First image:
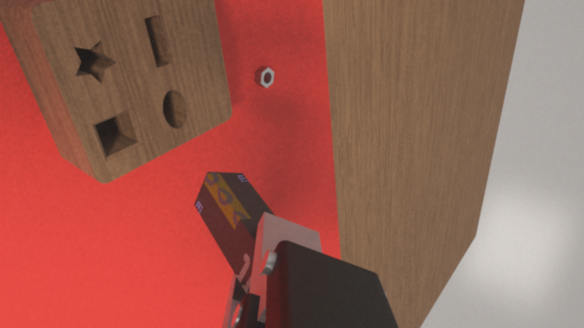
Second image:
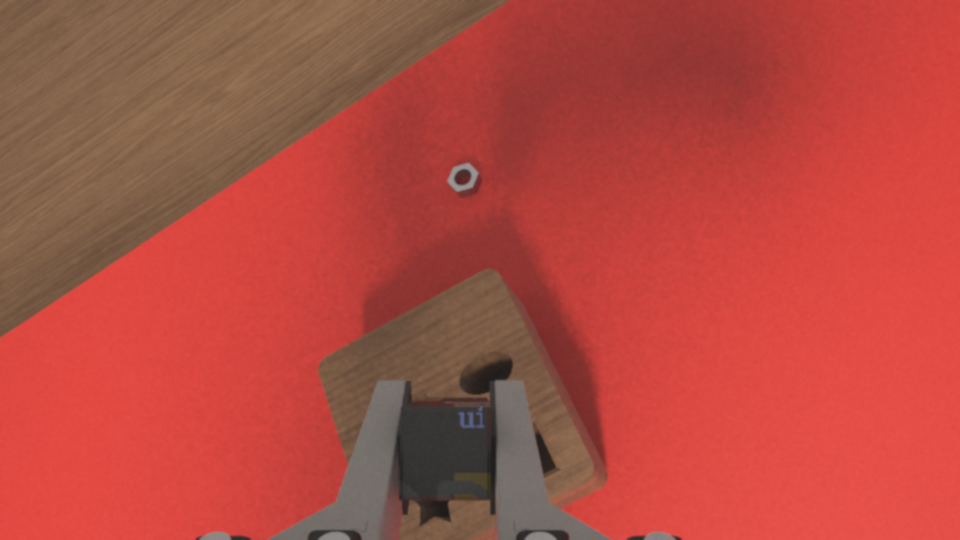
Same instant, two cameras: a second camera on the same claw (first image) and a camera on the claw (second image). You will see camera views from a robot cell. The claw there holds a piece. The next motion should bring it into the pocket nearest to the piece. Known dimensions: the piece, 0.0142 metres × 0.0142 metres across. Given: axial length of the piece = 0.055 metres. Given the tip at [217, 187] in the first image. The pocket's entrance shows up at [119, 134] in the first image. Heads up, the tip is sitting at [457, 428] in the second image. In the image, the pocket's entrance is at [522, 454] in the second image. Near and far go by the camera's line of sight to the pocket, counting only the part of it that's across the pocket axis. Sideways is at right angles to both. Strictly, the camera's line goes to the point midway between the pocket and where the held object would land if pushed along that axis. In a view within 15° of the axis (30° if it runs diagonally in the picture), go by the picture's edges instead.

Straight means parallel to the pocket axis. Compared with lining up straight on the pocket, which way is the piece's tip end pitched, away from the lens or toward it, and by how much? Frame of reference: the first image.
Away from the lens, 4°
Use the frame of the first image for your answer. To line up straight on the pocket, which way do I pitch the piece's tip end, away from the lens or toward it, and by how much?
Toward the lens, 4°
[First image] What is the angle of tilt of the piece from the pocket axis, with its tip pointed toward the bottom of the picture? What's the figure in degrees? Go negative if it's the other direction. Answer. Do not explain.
-21
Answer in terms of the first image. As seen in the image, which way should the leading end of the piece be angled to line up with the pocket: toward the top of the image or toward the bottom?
bottom
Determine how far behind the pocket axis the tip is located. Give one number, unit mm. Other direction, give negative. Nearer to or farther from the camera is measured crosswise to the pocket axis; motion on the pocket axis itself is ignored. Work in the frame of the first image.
-0.4
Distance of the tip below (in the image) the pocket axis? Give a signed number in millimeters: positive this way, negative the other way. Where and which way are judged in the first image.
1.1
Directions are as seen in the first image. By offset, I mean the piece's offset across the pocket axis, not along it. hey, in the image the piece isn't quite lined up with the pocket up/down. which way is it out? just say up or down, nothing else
down
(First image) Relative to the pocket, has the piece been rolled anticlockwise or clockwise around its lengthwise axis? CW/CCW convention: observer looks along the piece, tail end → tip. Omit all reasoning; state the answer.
Clockwise
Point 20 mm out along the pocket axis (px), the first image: [144, 147]
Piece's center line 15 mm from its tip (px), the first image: [236, 215]
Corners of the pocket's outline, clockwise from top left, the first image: [96, 125], [130, 111], [140, 142], [108, 158]
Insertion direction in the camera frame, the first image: [-0.76, -0.30, 0.57]
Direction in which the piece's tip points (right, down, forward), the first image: [-0.53, -0.57, 0.63]
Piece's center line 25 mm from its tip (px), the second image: [453, 437]
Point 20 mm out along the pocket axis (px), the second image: [506, 447]
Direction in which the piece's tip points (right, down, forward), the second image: [0.00, 0.16, 0.99]
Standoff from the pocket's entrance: 68.1 mm
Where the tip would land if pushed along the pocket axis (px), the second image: [525, 457]
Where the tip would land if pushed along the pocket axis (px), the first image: [117, 136]
